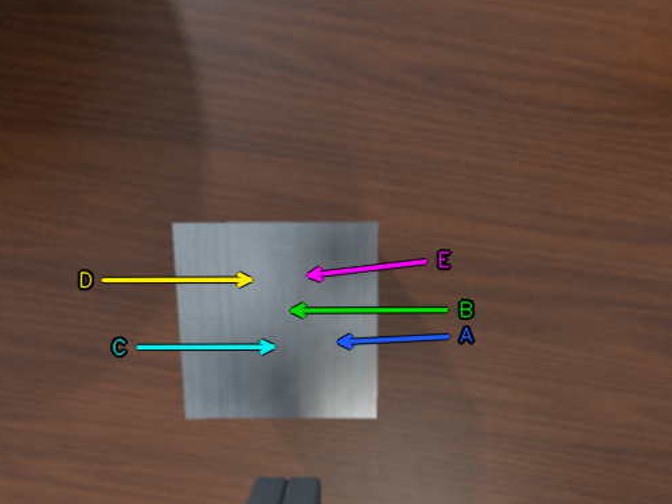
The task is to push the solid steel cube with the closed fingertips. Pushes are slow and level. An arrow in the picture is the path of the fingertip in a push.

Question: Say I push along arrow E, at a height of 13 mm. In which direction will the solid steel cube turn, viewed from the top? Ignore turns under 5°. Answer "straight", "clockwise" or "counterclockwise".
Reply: counterclockwise
